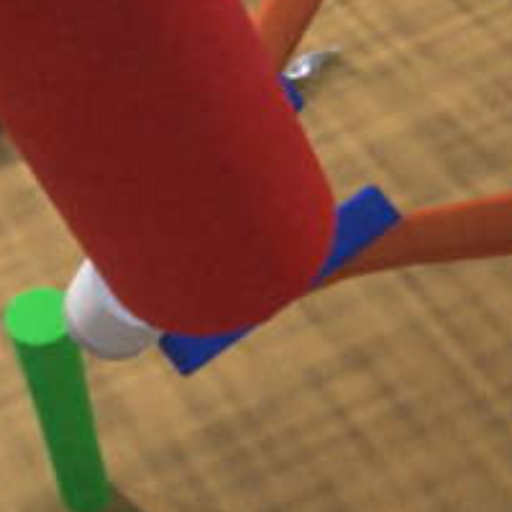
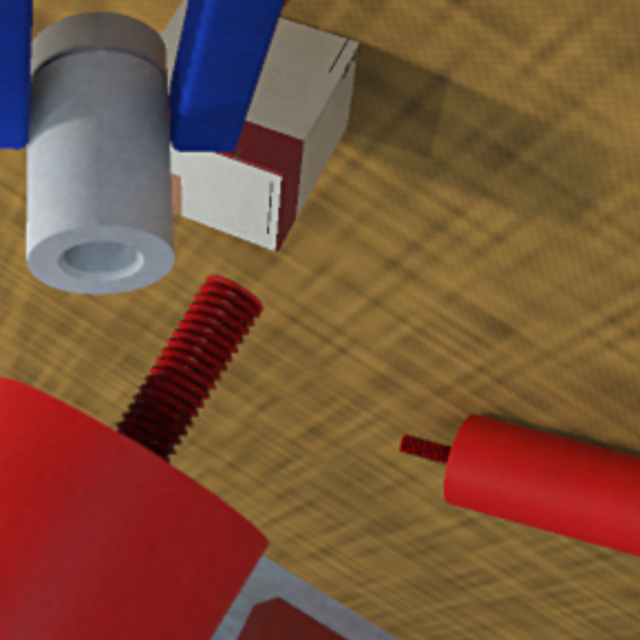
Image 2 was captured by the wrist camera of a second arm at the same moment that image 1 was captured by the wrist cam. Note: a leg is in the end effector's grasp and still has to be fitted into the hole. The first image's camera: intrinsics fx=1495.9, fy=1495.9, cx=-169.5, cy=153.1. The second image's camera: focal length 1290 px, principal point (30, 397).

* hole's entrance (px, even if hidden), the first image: (145, 272)
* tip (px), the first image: (256, 305)
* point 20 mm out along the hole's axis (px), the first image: (180, 231)
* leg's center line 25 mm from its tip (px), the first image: (194, 196)
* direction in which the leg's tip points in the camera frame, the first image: [0.47, 0.55, 0.69]
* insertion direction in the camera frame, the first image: [0.00, 0.32, 0.95]
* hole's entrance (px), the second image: (100, 261)
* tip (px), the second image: (235, 292)
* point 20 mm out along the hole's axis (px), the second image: (103, 461)
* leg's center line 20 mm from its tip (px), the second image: (118, 483)
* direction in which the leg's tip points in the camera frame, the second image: [0.53, -0.84, 0.11]
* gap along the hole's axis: 0.0063 m
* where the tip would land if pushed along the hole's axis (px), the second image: (232, 229)
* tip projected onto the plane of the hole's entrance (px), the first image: (242, 316)
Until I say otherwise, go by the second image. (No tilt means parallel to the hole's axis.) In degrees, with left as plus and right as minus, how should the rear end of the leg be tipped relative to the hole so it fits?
-33°
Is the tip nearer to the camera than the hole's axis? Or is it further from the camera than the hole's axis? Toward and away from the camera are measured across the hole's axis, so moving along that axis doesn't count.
nearer
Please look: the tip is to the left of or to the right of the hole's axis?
right
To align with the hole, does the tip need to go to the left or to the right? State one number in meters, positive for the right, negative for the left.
-0.0122
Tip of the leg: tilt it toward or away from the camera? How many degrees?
Away, 10°
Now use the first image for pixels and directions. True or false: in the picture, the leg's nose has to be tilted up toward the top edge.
True
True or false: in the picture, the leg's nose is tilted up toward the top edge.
False
